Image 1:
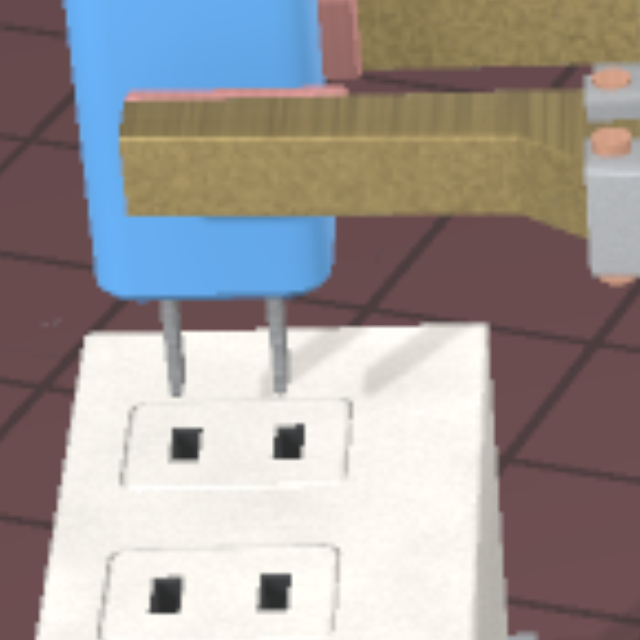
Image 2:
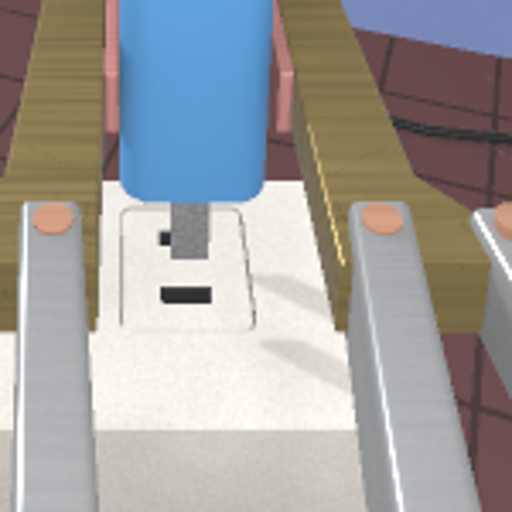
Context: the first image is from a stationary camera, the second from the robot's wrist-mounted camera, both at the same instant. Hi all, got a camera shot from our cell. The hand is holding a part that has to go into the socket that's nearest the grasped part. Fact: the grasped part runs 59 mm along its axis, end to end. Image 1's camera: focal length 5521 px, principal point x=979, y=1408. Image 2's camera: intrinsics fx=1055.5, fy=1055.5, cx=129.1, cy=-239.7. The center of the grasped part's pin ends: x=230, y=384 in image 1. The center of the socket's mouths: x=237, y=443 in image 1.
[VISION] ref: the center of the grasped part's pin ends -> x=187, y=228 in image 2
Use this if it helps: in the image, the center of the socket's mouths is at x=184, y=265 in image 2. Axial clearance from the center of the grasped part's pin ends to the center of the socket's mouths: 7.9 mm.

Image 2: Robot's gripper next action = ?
It's lined up and straight, so guide it straight in.
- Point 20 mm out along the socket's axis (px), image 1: x=222, y=296
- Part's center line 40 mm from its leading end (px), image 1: x=200, y=81
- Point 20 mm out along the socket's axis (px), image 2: x=186, y=171
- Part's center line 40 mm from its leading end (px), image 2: x=191, y=27
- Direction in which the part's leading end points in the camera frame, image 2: [0.00, 0.94, 0.34]
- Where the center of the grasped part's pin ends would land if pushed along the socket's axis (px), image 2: x=186, y=264
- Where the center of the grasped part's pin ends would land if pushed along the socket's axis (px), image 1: x=236, y=442
